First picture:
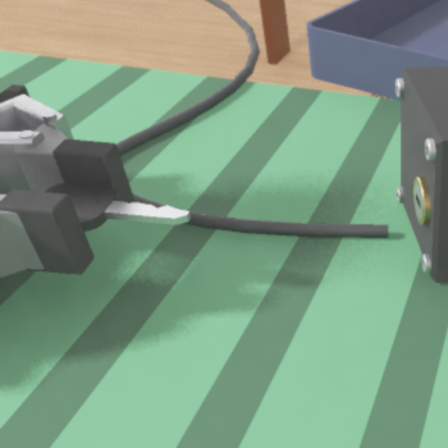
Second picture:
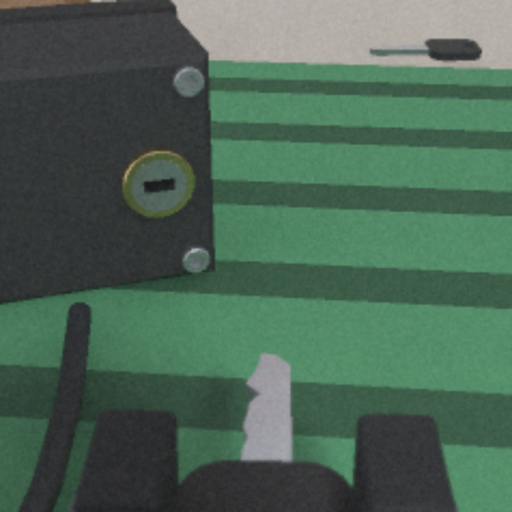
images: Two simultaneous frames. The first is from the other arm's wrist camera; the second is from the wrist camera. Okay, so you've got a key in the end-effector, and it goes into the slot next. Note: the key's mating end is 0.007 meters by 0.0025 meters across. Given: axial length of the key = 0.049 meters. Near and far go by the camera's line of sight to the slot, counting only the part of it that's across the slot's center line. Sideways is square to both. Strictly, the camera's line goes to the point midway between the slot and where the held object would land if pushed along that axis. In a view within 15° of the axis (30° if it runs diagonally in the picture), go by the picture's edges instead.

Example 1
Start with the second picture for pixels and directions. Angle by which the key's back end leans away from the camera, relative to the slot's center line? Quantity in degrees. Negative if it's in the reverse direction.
-7

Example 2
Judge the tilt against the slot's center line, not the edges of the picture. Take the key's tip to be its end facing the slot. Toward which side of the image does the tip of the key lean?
Right

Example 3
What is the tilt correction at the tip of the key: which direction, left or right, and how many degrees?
Left, 17°

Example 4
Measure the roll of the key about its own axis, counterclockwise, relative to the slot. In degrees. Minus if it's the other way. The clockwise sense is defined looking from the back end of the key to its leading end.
-1

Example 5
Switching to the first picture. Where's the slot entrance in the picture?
(418, 201)

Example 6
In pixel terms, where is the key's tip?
(188, 216)

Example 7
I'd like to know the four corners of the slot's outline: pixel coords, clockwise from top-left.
(416, 192), (420, 202), (420, 210), (416, 199)

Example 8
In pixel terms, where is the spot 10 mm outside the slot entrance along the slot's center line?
(391, 203)

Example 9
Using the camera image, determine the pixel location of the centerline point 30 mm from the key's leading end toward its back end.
(97, 208)

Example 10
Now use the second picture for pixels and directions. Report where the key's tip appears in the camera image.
(267, 360)

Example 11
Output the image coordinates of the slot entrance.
(159, 185)

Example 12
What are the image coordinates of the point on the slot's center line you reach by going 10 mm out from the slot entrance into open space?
(168, 203)

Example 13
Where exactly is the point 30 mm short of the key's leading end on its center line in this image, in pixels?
(265, 492)

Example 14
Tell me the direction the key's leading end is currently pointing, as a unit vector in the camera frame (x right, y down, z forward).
[0.00, -0.44, 0.90]

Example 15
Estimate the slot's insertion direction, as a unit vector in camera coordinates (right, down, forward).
[-0.31, -0.42, 0.85]

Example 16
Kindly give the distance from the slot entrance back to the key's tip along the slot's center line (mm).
78 mm

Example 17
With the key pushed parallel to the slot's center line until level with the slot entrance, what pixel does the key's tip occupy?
(167, 174)

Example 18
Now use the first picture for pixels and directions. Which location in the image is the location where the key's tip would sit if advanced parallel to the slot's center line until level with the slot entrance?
(419, 197)

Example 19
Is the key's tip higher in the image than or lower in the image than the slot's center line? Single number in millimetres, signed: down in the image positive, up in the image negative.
-1

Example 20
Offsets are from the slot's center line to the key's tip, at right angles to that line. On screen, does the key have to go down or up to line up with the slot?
Down

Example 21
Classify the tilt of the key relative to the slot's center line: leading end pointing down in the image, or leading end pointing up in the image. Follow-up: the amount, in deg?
Down, 9°

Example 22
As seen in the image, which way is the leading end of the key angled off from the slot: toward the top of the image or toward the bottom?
bottom
